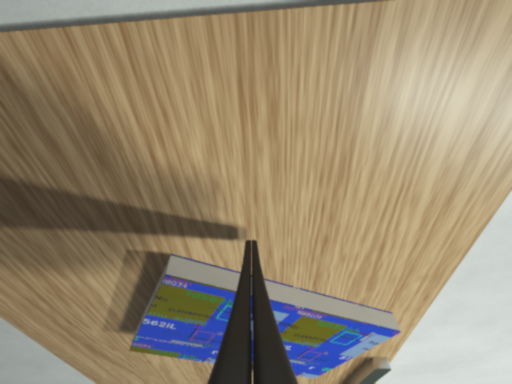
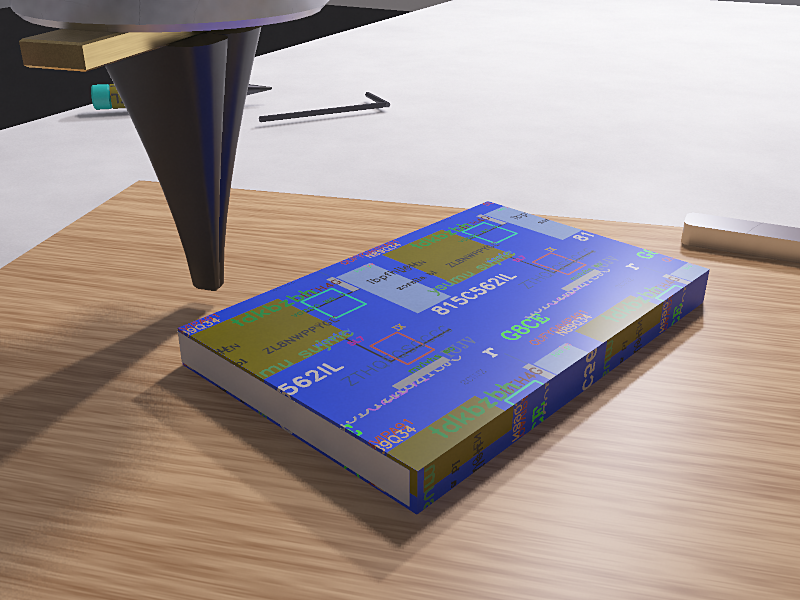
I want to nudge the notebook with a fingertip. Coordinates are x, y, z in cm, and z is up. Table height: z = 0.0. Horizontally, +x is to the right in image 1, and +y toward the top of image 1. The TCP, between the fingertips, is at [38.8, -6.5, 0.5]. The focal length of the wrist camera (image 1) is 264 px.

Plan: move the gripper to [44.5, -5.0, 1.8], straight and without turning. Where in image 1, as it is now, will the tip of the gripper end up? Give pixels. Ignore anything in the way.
[418, 243]

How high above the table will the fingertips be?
1.8 cm

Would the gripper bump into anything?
No.
